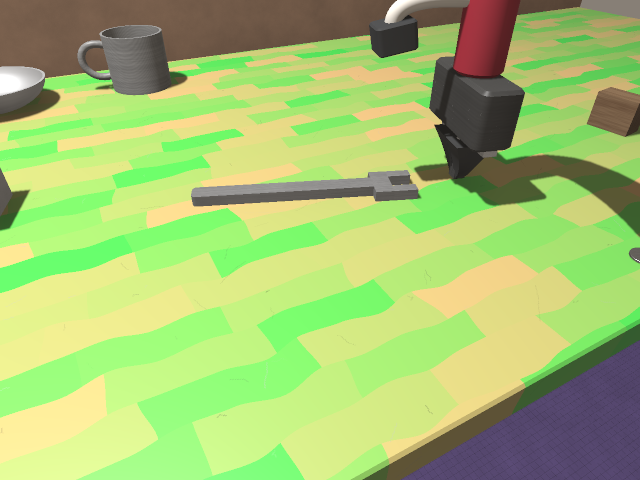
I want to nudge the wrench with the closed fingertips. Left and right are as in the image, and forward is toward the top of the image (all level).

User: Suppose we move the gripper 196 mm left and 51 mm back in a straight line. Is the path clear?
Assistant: No.
